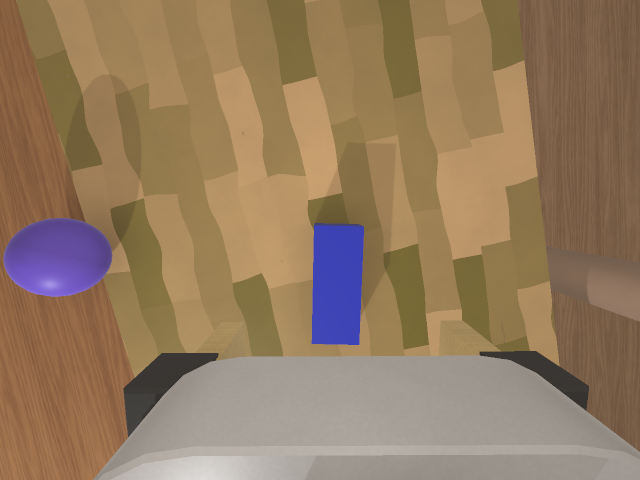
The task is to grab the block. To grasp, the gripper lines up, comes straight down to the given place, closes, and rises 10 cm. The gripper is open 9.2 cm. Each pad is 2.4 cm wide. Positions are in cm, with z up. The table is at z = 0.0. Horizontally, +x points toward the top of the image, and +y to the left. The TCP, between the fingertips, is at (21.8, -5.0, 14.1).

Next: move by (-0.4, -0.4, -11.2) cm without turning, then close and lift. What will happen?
It's held firmly, and lifts cleanly.
